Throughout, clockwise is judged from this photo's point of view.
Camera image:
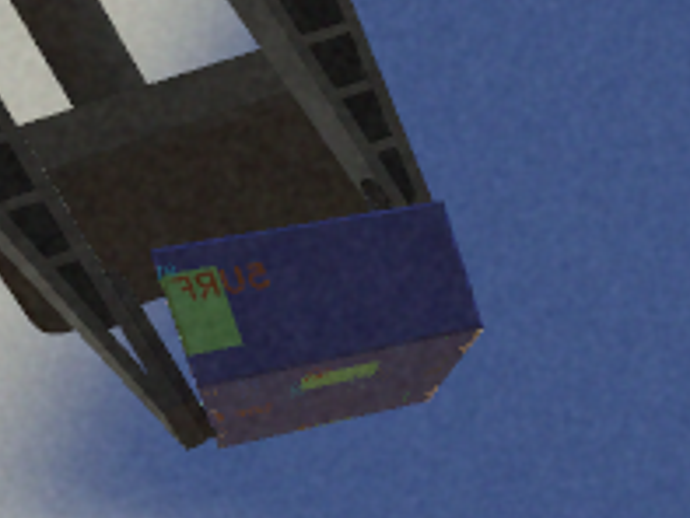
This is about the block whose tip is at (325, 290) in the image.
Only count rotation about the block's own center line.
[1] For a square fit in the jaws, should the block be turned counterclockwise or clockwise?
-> counterclockwise
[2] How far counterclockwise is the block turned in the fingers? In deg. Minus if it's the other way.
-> -11
